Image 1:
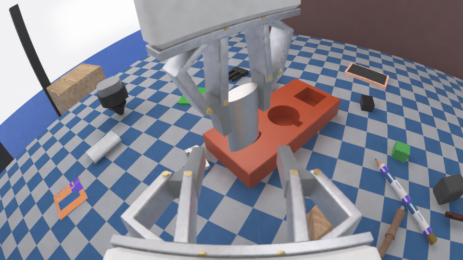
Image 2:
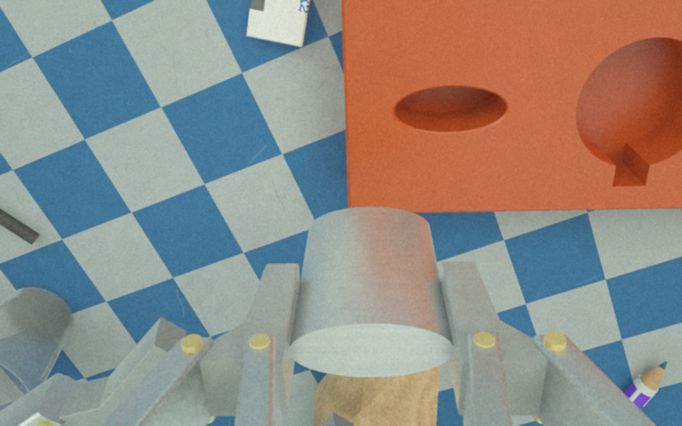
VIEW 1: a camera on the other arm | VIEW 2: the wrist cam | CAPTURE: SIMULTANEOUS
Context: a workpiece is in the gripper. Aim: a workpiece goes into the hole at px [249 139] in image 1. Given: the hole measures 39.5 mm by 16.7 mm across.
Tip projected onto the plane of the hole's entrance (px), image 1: (246, 163)
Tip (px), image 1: (244, 141)
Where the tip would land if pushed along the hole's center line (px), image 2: (368, 181)
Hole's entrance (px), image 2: (450, 110)
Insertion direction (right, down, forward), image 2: [0.03, -0.46, 0.89]
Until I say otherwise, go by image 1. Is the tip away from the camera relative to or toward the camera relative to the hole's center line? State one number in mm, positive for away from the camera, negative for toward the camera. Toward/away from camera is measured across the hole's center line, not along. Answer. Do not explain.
-39.5
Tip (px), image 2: (369, 229)
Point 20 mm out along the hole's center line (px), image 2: (458, 129)
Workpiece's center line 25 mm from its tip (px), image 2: (369, 271)
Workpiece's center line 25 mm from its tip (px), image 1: (242, 122)
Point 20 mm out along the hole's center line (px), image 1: (248, 127)
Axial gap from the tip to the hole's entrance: 36.8 mm
